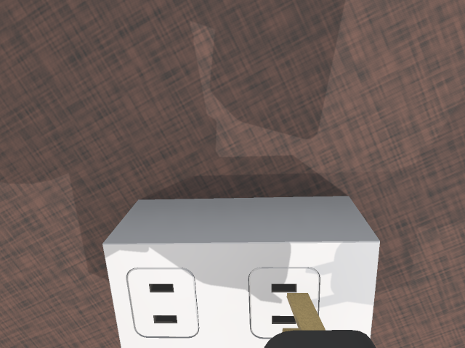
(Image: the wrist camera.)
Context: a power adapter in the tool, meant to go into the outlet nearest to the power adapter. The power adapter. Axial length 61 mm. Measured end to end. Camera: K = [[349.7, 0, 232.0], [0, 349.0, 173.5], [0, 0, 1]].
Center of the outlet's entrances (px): [284, 304]
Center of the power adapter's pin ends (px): [294, 312]
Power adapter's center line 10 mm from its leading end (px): [303, 336]
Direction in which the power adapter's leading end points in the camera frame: [-0.09, -0.29, 0.95]
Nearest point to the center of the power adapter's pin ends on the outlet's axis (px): [286, 322]
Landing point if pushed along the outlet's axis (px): [291, 294]
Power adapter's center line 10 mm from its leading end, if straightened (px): [298, 336]
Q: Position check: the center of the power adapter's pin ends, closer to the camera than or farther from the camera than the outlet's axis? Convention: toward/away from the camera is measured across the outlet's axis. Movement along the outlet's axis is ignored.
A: Closer
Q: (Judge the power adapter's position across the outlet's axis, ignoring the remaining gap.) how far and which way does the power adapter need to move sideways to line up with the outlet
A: 2.9 mm left
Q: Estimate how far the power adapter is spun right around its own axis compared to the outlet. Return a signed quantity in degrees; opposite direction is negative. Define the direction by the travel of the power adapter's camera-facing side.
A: +6
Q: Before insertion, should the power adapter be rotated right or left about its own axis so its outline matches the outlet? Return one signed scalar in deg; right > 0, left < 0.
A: -6
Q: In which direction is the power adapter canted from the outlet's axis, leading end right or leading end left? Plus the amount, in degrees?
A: 8° left
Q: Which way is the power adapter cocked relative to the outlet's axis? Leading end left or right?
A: Left
